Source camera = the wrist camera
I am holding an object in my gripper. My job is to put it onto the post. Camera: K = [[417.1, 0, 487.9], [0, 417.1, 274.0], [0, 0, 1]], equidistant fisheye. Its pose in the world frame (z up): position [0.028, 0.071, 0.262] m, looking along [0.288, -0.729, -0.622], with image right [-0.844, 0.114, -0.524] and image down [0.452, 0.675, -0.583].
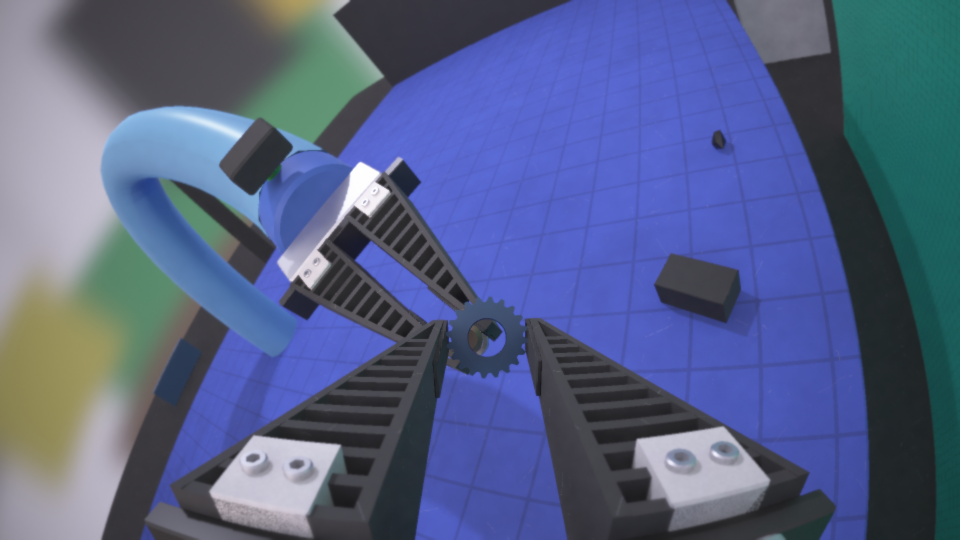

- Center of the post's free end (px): (466, 339)
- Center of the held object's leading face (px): (487, 337)
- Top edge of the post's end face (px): (466, 328)
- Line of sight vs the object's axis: 1 deg
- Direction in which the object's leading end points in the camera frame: [0.00, 0.17, 0.99]
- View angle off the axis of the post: 3 deg

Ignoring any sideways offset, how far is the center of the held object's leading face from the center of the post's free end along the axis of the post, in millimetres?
Unclear from nearly end-on: probably 0 to 12 mm. A look from the side would settle it.
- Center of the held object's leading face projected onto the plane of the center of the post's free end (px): (487, 338)
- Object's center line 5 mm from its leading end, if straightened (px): (487, 337)
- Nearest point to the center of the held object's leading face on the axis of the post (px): (466, 339)

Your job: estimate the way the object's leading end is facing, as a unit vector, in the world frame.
[0.36, -0.60, -0.71]

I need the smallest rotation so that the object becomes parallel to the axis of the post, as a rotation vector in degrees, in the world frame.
[0, 0, 0]

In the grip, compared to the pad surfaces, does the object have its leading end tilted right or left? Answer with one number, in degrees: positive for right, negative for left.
0

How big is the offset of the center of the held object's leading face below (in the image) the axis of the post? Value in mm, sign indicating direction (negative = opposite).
-1
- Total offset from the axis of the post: 8 mm
